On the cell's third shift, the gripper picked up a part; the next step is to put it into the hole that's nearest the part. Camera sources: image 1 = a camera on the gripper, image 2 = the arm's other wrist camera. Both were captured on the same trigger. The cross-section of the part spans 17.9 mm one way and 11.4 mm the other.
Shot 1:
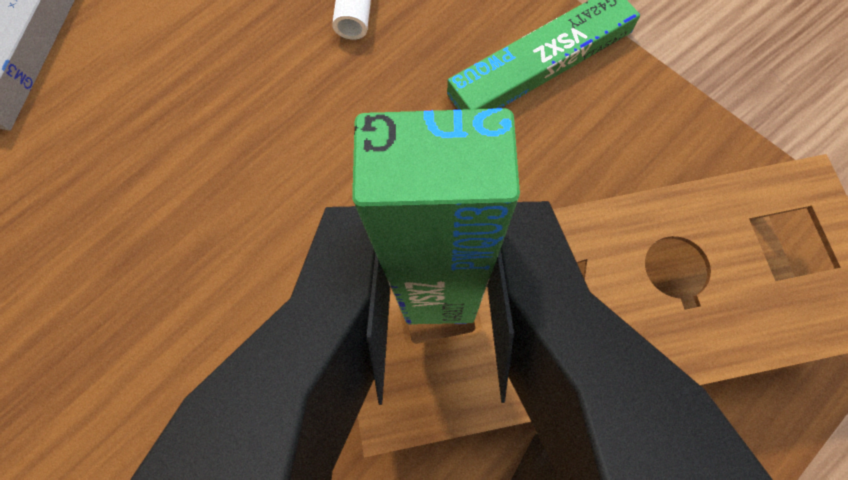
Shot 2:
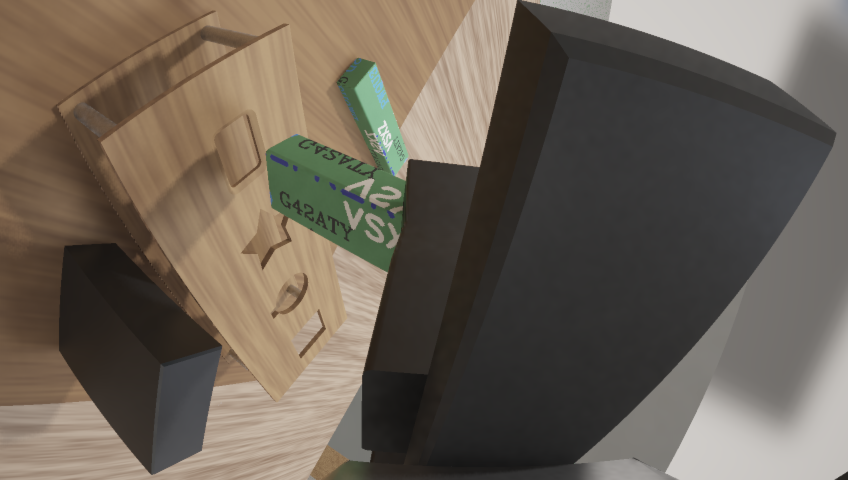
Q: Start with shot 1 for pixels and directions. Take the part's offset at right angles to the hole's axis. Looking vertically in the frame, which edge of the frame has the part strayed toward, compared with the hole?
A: The top edge
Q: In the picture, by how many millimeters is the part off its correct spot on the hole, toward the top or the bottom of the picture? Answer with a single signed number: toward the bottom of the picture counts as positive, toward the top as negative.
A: -1.0 mm
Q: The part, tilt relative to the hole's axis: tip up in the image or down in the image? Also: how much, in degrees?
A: 0 degrees
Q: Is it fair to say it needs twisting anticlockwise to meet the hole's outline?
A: Yes
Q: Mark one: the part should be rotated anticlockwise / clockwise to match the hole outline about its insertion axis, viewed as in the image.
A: anticlockwise
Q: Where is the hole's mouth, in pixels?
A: (440, 316)
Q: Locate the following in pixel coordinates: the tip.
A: (439, 302)
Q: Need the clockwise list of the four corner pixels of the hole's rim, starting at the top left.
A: (403, 302), (467, 288), (477, 330), (411, 344)
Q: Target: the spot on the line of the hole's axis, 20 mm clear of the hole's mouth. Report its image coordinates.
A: (439, 303)
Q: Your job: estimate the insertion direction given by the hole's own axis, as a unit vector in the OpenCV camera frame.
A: [0.03, 0.30, 0.95]
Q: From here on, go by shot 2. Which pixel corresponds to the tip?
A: (283, 171)
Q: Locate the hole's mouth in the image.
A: (241, 153)
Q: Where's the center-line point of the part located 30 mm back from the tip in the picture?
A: (377, 218)
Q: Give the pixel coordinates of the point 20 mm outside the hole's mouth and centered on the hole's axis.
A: (291, 178)
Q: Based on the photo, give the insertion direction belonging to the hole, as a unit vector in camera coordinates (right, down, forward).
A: [-0.85, -0.42, 0.31]
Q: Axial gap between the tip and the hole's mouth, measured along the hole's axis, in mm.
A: 16.1 mm
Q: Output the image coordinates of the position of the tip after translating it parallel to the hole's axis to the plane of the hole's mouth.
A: (244, 151)
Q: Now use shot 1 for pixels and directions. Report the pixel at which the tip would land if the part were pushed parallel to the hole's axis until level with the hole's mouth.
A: (439, 312)
